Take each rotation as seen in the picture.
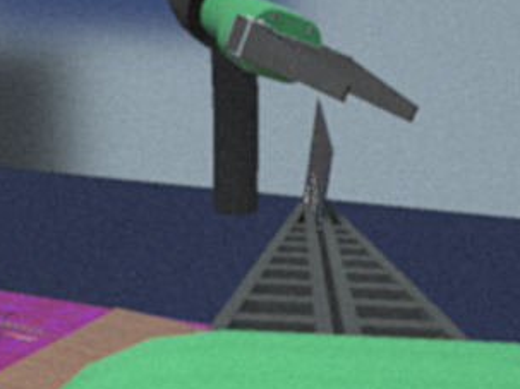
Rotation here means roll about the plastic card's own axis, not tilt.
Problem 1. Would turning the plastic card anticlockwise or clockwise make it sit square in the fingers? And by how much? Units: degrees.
anticlockwise, 5 degrees
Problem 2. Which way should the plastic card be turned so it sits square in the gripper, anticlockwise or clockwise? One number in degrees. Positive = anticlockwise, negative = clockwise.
5
